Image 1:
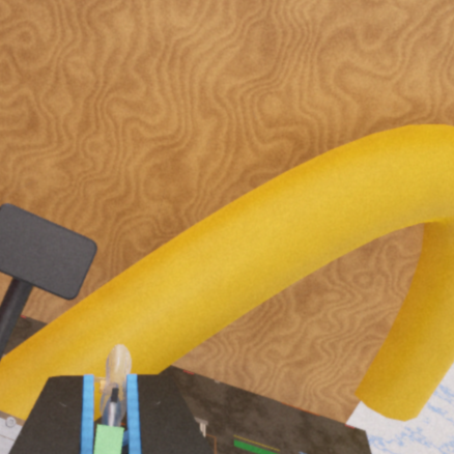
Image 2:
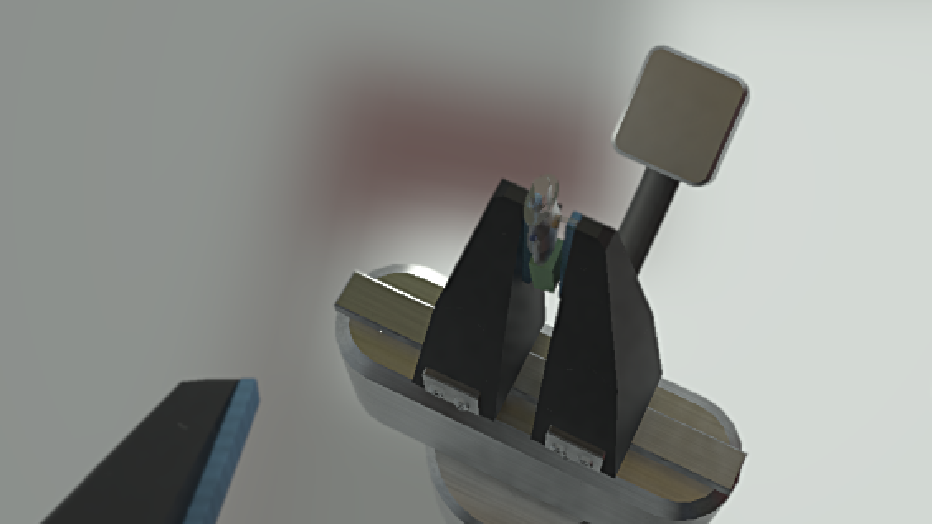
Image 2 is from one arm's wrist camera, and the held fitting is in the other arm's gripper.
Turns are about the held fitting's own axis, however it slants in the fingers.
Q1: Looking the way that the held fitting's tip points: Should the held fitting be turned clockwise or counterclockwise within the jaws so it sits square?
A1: counterclockwise
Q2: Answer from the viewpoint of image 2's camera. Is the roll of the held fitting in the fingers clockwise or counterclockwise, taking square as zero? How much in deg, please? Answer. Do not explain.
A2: counterclockwise, 6°
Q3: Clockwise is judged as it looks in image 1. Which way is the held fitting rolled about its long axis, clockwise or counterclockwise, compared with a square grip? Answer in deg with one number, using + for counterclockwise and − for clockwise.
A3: -6
